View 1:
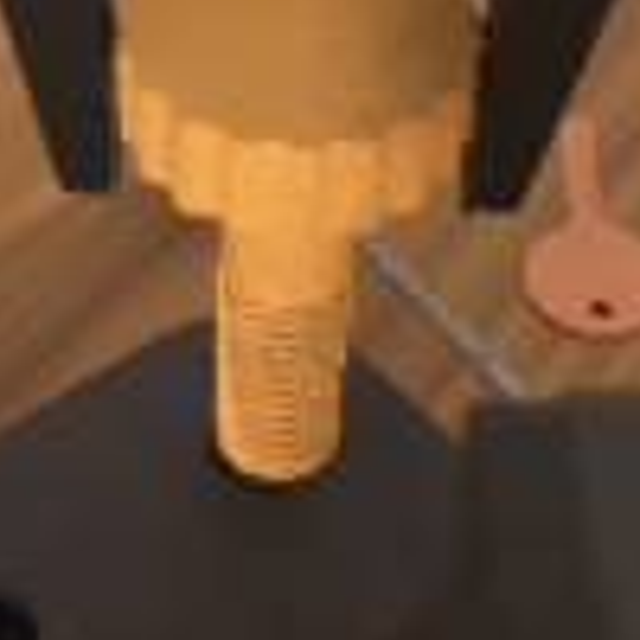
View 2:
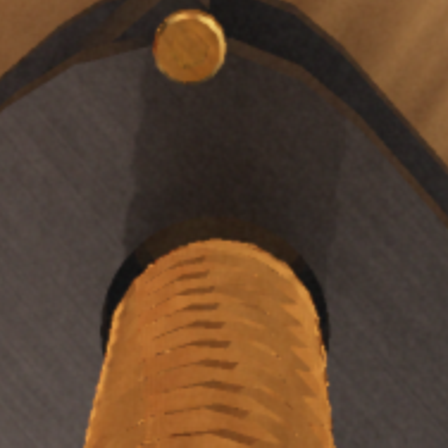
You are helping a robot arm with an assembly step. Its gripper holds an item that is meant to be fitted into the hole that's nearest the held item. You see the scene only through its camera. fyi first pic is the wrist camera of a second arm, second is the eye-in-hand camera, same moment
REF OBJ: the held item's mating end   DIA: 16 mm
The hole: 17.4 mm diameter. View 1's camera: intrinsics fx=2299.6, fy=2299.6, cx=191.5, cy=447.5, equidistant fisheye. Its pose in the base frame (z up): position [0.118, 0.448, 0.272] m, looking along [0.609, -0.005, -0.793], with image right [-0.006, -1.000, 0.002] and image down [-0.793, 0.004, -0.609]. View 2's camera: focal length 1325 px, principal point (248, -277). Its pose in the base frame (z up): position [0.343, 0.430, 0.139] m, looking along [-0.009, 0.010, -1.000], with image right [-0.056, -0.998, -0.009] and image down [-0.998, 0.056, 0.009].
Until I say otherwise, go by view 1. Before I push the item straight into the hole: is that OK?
Yes. It's lined up and straight, so slide it straight in.
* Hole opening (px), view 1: (274, 440)
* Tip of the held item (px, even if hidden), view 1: (276, 432)
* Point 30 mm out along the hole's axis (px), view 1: (281, 284)
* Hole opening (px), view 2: (215, 330)
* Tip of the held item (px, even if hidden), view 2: (217, 341)
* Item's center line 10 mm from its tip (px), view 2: (213, 412)
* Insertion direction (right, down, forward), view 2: [0.01, -0.01, 1.00]
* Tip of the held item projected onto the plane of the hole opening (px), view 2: (218, 330)
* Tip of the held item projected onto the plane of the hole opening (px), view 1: (276, 440)
